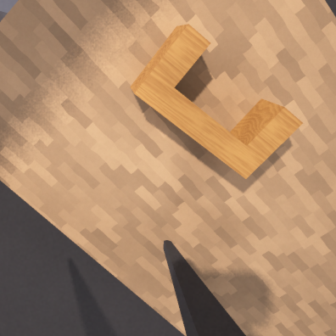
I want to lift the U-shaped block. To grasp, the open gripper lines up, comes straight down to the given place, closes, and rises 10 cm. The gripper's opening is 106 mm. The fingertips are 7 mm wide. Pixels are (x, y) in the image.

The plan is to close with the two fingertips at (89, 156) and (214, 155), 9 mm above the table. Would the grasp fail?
Yes.
